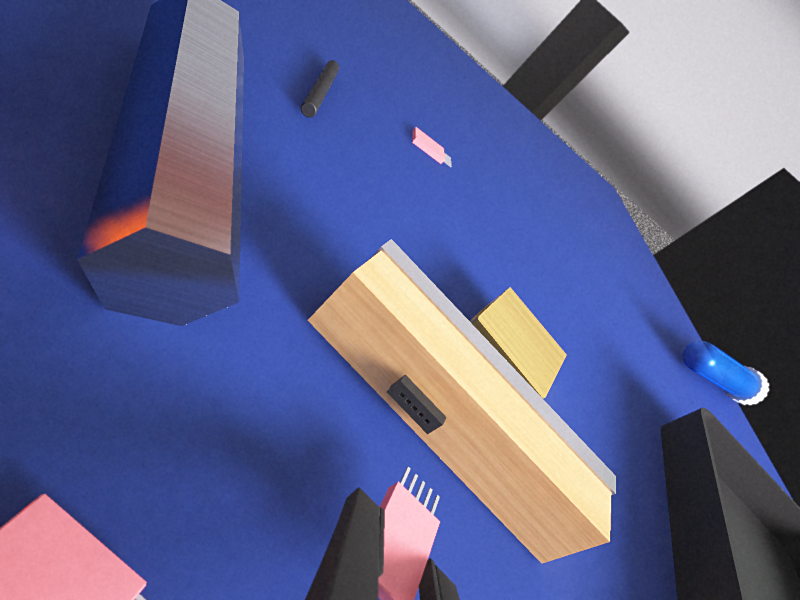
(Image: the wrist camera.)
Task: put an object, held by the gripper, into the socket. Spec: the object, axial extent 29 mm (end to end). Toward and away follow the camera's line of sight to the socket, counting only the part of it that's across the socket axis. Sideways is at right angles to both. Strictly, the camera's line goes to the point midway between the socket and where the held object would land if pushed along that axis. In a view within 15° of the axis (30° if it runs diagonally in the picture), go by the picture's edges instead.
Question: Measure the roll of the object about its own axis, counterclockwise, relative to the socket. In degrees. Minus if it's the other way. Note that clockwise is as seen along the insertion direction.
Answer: 0
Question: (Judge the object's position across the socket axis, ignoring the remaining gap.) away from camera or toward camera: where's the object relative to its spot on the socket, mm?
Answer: away from camera, 3.1 mm
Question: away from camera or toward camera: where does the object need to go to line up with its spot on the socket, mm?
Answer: toward camera, 3.1 mm
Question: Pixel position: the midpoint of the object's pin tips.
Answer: (423, 482)
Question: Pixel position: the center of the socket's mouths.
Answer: (414, 408)
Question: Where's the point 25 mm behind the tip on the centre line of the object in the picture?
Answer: (386, 574)
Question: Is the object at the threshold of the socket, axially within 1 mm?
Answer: no
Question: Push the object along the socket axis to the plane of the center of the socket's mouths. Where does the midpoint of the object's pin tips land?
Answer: (445, 436)
